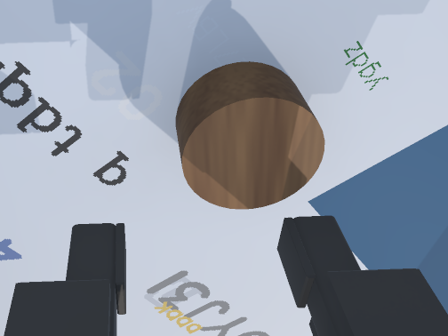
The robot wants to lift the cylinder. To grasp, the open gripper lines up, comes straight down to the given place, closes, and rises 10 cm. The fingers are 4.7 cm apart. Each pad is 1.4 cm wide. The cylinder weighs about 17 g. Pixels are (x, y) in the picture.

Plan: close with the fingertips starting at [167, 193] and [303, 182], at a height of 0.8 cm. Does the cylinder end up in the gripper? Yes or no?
No
